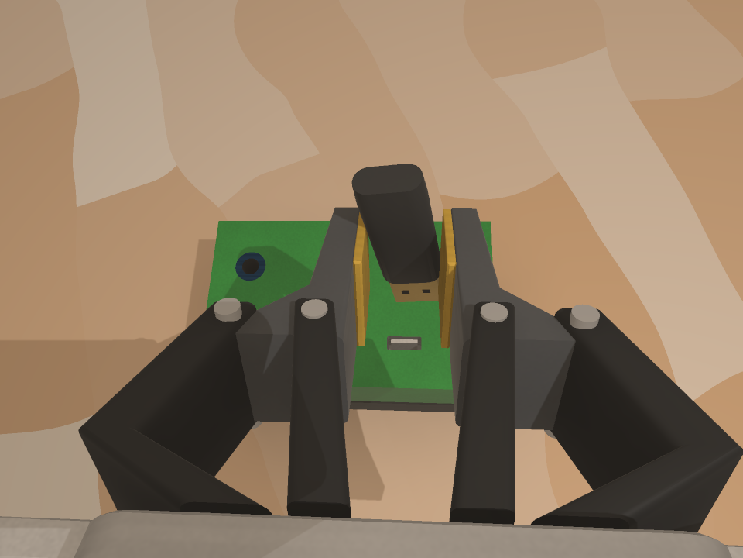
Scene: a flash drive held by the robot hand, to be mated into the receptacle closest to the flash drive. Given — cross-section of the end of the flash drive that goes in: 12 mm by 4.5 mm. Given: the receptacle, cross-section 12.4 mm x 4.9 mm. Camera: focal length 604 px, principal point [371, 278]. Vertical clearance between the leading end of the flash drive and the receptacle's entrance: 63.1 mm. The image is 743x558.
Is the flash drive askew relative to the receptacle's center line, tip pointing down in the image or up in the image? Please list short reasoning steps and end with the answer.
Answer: Tip at [419, 294]
30 mm back along its center line: [401, 230]
If it were straight, that would be at [418, 249]
The difference has a component of 20.7 px up in the image
At about 4.23 px/mm, that's 20.7 / 4.23 = 4.9 mm
Its top leans asin(4.9 / 30) = 9° that way, so its tip points down in the image
Final answer: down

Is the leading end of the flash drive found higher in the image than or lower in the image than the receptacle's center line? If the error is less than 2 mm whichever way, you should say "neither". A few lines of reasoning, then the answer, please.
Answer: Tip at [419, 294], receptacle at [404, 343]
Gap along the axis ≈ 63.1 mm
Pushed straight in, it lands at [419, 351]
Its miss has a component of 8.3 px down in the image
Scale that way ≈ 2.72 px/mm
Offset = 8.3 / 2.72 = 3.1 mm
Final answer: lower

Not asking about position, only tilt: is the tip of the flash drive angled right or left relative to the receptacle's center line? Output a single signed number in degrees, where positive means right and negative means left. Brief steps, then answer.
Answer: Tip at [419, 294]
30 mm back along its center line: [401, 230]
If it were straight, that would be at [418, 249]
The difference has a component of 17.2 px left
At about 4.62 px/mm, that's 17.2 / 4.62 = 3.7 mm
Its top leans asin(3.7 / 30) = 7° that way, so its tip points right
Final answer: 7
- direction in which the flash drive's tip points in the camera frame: [0.20, 0.49, 0.85]
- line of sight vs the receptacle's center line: 14°
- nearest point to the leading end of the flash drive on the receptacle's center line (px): [398, 283]
